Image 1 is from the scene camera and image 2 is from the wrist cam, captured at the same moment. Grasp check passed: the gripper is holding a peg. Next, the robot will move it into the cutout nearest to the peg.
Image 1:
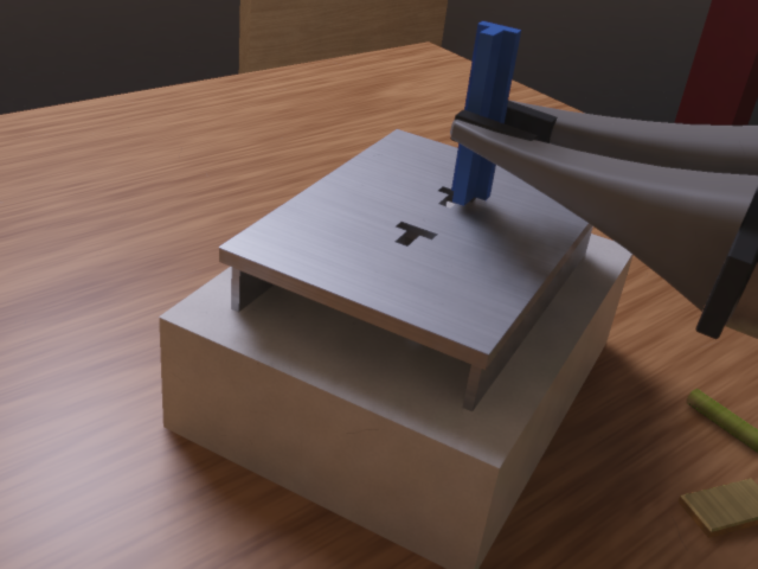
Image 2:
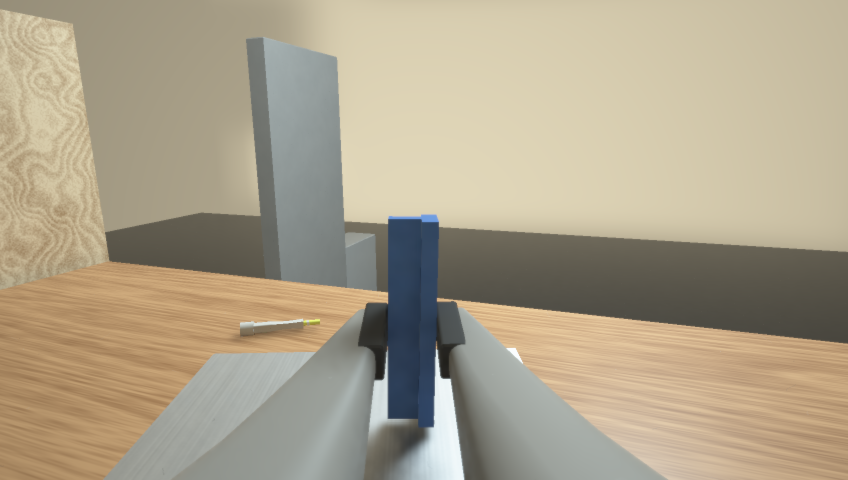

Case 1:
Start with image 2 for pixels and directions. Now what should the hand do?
Move the peg 5 mm further from the camera. Then push it straight in.
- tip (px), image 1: (465, 197)
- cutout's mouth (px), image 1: (452, 198)
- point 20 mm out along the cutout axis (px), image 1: (461, 144)
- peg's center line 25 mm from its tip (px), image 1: (477, 127)
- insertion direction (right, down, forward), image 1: [-0.10, 0.83, 0.54]
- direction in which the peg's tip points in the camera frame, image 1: [-0.10, 0.85, 0.52]
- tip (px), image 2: (410, 414)
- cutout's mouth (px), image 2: (411, 412)
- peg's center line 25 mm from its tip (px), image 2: (411, 331)
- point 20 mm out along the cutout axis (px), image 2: (410, 348)
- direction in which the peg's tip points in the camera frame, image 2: [-0.02, 0.98, 0.21]
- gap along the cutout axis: 2 mm
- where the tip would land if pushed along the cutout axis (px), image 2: (410, 421)
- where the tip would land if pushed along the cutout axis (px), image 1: (464, 203)
